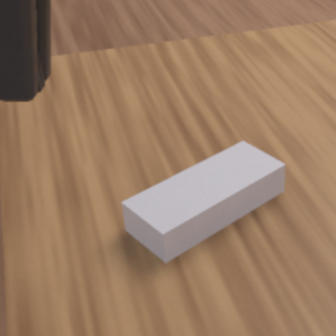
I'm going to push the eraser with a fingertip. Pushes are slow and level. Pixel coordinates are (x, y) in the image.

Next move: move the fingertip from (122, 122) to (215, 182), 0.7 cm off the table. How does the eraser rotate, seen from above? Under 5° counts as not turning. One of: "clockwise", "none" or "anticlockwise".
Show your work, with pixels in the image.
In the image, it goes mostly right.
The center of mass is at (208, 196).
The push's line passes above the center of mass.
Pushing right, above the center of mass, turns it clockwise.
Answer: clockwise
